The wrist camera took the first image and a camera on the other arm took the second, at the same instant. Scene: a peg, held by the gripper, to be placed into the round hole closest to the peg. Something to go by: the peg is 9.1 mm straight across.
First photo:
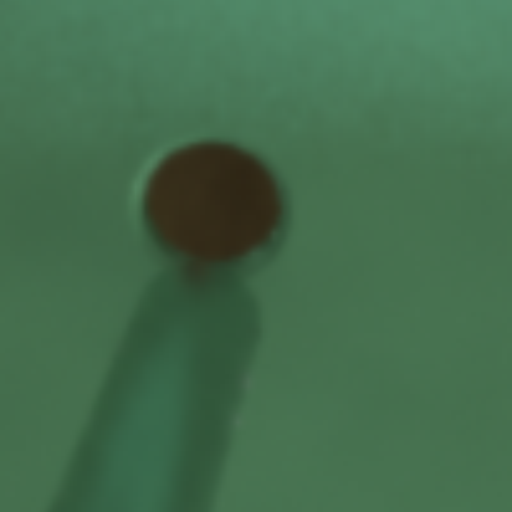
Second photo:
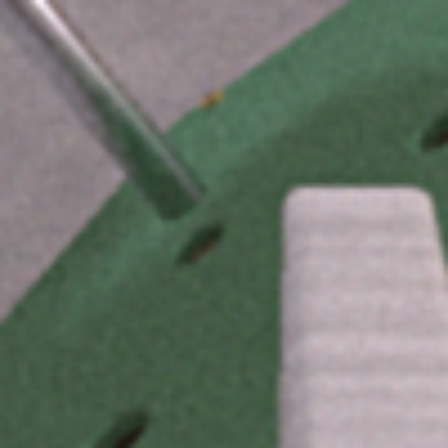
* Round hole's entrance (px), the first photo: [210, 210]
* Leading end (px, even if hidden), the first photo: [199, 318]
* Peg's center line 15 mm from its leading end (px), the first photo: [169, 405]
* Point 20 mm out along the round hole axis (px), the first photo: [183, 310]
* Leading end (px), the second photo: [185, 204]
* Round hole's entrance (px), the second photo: [197, 243]
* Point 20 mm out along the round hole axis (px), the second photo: [126, 150]
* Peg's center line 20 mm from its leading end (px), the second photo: [108, 111]
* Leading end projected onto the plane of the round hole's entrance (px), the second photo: [214, 243]
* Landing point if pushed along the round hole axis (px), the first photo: [209, 277]

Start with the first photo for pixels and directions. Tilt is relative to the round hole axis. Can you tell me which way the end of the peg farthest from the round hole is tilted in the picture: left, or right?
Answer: Left

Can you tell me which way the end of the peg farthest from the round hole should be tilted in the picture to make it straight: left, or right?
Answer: Right

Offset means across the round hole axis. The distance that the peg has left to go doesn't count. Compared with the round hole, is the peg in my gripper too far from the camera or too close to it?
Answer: It's too far from the camera.

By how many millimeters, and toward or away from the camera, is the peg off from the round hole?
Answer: 5 mm away from the camera.

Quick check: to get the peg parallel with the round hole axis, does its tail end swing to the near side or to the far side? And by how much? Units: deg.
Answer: 0.6° to the near side

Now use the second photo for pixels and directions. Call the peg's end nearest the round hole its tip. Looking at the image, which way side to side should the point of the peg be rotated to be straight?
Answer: Left

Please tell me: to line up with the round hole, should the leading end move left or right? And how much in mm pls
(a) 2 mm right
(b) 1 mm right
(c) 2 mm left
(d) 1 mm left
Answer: c

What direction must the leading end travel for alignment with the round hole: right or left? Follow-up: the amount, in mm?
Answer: 2 mm left
